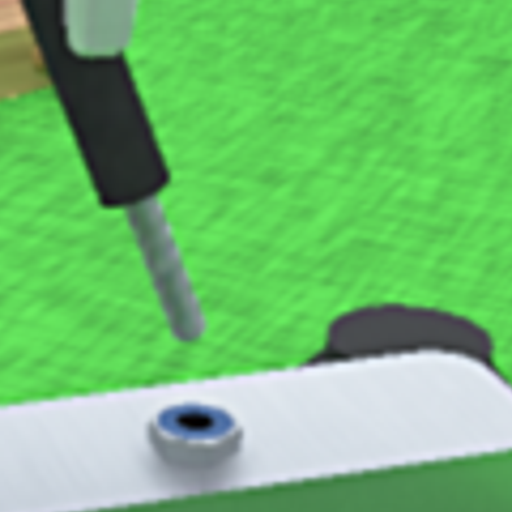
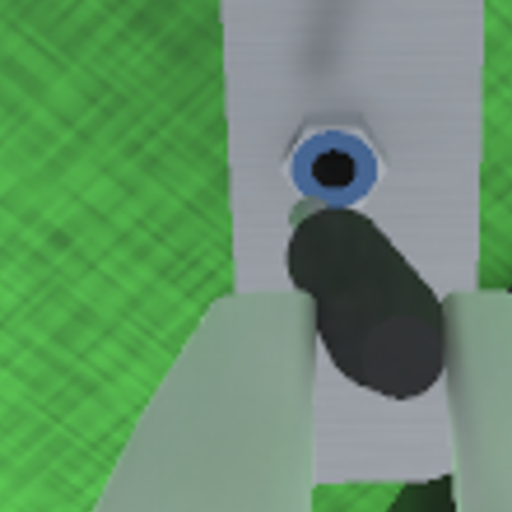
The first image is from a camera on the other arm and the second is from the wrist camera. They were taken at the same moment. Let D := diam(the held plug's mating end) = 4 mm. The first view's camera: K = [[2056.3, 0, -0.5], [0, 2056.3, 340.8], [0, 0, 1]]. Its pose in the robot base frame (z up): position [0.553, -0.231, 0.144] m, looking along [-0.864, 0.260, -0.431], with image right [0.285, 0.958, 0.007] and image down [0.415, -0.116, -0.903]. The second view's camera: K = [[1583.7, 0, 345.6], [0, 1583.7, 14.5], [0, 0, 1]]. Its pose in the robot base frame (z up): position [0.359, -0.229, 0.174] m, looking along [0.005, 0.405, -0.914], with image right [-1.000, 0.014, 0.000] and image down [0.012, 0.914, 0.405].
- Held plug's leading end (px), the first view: (191, 335)
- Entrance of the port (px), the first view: (195, 421)
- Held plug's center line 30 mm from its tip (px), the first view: (96, 89)
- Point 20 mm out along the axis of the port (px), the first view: (204, 260)
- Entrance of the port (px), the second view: (334, 169)
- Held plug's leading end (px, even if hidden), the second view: (309, 216)
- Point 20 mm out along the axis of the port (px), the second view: (332, 280)
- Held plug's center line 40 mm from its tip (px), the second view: (381, 323)
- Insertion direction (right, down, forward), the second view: [0.00, -0.41, 0.91]
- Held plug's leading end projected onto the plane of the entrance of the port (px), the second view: (312, 152)
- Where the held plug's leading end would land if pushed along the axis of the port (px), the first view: (186, 432)
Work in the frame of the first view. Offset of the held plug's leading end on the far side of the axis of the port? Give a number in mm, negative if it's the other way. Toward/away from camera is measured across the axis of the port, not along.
-2.7
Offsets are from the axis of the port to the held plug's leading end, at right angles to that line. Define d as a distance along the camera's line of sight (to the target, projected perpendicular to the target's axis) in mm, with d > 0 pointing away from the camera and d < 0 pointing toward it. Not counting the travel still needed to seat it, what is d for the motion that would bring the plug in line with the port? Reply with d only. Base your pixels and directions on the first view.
2.7
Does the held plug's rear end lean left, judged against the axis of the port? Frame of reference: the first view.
Yes
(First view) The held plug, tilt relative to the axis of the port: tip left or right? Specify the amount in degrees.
Right, 22°
